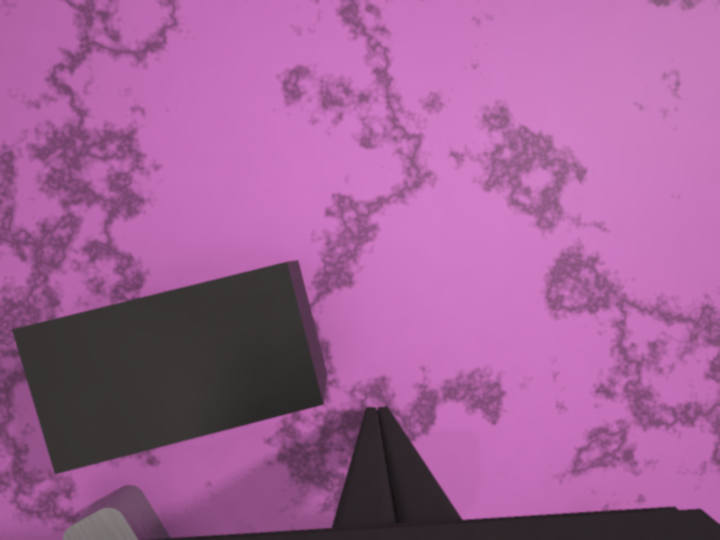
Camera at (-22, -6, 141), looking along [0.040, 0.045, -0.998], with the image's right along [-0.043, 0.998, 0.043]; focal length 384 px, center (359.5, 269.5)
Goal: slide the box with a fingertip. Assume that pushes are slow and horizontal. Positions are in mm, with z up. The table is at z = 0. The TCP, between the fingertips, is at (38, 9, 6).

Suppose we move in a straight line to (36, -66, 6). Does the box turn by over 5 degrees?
Yes

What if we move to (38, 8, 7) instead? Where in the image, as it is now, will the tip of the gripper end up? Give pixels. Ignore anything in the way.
(374, 424)
